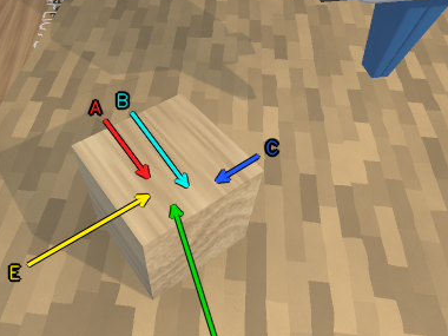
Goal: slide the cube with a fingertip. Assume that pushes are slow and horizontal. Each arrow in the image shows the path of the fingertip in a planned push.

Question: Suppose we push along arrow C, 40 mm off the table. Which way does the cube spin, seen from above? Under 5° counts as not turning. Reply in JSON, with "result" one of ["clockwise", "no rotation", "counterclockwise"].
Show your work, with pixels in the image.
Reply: The push goes from (257, 156) to (217, 180).
In the image, it goes mostly left.
The center of mass is at (167, 195). Projected to the push's height, it's at (166, 184).
The push's line passes below the center of mass.
Pushing left, below the center of mass, turns it clockwise.
Answer: {"result": "clockwise"}
